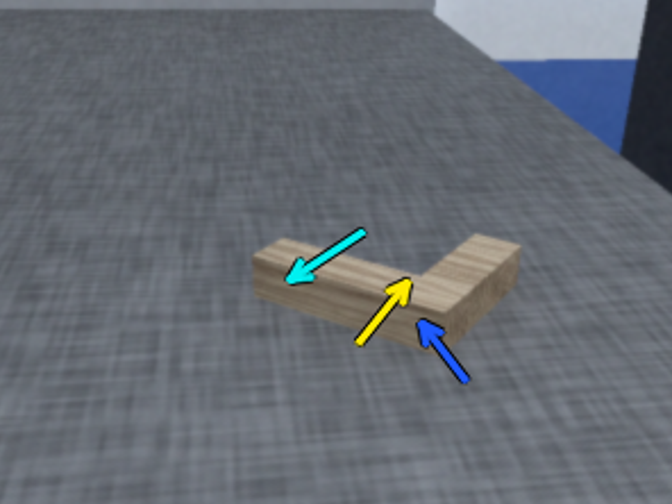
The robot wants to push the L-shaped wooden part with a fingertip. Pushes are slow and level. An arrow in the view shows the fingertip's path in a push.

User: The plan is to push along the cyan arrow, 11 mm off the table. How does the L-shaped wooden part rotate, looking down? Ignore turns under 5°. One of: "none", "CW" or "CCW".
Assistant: CCW
